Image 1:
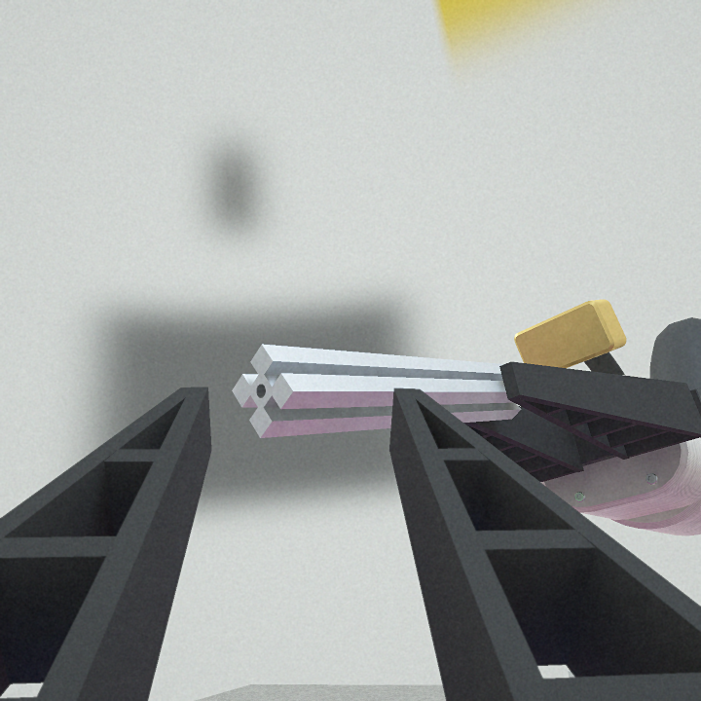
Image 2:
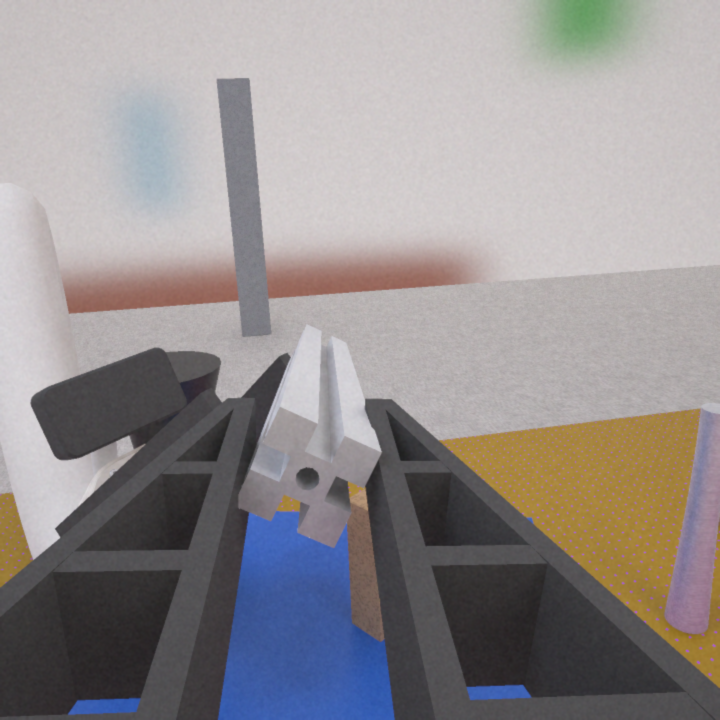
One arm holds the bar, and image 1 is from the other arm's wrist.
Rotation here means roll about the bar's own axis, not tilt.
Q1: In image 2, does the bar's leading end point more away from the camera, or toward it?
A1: away
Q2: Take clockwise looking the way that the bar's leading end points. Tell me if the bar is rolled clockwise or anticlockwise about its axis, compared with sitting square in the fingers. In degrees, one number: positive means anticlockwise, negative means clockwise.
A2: -24
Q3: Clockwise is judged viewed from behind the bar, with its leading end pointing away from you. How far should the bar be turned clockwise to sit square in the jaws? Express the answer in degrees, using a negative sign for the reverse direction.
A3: -24
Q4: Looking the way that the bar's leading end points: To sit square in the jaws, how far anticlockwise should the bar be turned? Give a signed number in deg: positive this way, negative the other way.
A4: 24
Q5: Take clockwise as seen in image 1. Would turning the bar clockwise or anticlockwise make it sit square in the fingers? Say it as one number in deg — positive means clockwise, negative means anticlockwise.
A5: 24
